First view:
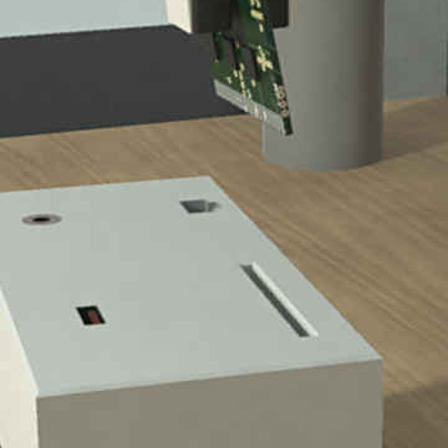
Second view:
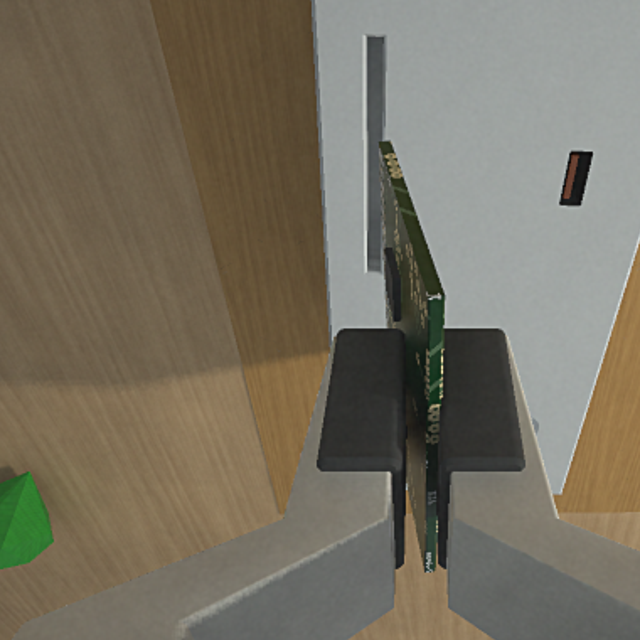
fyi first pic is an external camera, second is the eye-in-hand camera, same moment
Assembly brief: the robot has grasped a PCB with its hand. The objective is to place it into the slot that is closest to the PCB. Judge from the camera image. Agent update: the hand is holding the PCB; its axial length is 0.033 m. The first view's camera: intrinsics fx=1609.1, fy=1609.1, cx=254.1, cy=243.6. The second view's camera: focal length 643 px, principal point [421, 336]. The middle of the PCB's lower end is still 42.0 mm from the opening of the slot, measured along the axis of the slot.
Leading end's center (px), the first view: [252, 113]
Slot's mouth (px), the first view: [275, 296]
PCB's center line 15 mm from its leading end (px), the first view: [238, 45]
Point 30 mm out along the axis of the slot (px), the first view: [274, 166]
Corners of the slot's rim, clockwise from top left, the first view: [239, 263], [252, 262], [316, 334], [301, 336]
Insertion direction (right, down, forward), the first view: [0.01, 0.95, 0.30]
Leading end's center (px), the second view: [389, 292]
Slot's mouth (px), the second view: [374, 169]
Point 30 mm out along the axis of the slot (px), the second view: [364, 248]
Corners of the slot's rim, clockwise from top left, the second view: [365, 36], [383, 37], [380, 273], [366, 272]
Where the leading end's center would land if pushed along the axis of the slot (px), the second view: [397, 171]
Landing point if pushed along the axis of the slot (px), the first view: [254, 298]

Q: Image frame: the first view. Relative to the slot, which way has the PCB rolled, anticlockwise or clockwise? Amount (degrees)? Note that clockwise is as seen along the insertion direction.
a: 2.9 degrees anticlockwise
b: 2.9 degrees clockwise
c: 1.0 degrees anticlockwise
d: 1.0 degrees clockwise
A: a

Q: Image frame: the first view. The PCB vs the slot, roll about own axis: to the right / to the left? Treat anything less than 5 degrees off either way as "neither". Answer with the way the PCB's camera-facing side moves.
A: neither

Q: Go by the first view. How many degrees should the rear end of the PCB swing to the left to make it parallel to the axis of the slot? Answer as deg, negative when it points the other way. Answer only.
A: -10.6

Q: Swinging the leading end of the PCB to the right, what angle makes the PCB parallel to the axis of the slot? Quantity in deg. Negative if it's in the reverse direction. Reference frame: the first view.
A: -10.6

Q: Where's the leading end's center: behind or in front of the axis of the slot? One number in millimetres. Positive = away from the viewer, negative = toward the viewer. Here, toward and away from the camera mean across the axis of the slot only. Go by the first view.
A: -1.2

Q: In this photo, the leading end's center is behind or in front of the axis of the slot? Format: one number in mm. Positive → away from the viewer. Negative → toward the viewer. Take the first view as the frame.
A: -1.2

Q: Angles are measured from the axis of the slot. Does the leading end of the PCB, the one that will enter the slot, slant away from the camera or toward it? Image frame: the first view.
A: away

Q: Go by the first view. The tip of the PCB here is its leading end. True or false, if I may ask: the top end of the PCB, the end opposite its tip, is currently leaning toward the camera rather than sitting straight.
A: True

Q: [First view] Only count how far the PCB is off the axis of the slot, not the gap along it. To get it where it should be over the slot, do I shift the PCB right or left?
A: right

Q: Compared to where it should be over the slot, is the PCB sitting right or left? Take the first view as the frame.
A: left

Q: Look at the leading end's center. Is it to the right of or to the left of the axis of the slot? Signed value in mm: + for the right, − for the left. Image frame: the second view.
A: 4.8

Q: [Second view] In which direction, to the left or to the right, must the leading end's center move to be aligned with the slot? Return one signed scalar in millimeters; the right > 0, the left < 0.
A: -4.8

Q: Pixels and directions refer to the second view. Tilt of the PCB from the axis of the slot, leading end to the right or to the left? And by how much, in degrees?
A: 10.8 degrees left

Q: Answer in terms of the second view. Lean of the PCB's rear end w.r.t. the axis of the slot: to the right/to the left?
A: Right
